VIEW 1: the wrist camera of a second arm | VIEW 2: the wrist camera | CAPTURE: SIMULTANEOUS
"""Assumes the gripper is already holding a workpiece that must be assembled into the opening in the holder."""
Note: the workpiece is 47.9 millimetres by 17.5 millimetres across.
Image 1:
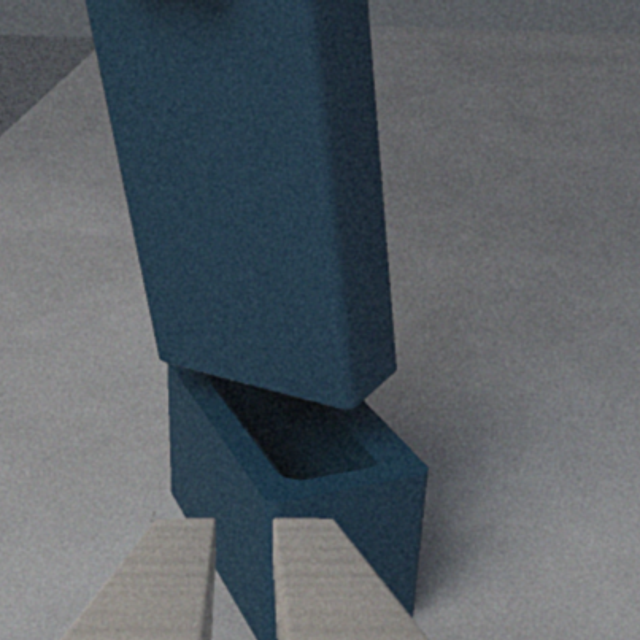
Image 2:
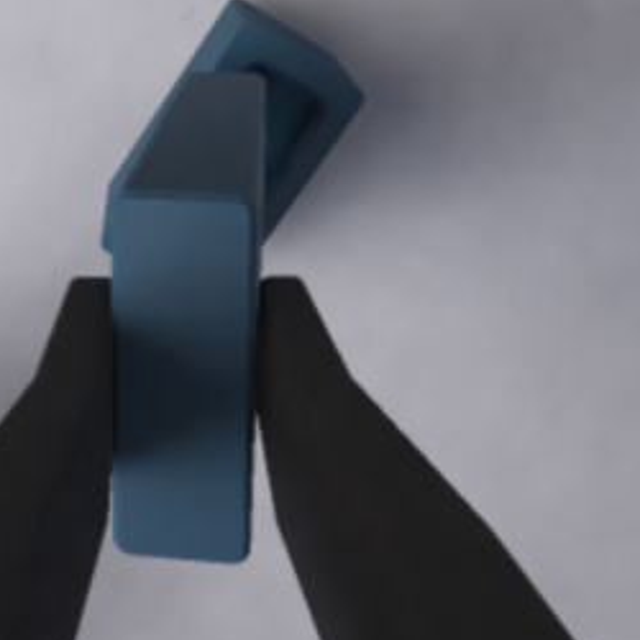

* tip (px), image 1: (274, 366)
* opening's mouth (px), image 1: (287, 409)
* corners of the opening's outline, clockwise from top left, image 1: (204, 365), (284, 352), (382, 460), (290, 478)
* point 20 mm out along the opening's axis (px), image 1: (289, 318)
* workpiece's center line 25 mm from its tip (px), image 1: (256, 248)
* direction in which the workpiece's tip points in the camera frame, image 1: [0.14, 0.82, 0.55]
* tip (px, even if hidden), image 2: (222, 181)
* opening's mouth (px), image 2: (230, 172)
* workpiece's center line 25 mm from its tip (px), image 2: (215, 219)
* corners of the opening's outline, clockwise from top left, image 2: (255, 61), (326, 104), (206, 277), (137, 237)
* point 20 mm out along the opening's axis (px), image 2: (238, 207)
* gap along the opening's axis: 10.1 mm
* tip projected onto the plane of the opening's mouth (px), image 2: (219, 165)
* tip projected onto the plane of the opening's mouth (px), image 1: (273, 411)
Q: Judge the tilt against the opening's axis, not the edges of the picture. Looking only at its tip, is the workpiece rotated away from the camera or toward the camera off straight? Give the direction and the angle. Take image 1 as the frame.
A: Away from the camera, 3°
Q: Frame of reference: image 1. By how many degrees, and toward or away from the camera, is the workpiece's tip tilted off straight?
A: 3 degrees, away from the camera.
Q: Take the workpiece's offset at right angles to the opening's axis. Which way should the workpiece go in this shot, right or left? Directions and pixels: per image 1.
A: It should go right.
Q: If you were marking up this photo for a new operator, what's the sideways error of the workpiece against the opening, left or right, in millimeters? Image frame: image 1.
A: Left, 2.8 mm
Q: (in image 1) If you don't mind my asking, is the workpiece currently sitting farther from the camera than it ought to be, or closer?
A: closer
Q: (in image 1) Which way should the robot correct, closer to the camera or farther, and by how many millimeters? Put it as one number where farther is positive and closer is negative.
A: +1.1 mm
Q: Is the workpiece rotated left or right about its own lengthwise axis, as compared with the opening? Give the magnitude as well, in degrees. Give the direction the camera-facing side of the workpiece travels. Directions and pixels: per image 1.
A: right, 32 degrees
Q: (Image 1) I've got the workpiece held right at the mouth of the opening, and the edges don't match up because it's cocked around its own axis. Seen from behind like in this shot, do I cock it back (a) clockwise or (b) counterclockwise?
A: a
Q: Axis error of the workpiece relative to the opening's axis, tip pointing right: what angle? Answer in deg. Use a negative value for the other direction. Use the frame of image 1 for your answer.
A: 8
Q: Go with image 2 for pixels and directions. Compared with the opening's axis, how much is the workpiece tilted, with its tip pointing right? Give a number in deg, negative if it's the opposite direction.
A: 6
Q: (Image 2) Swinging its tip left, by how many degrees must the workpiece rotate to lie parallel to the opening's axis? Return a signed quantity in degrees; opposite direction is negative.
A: 6
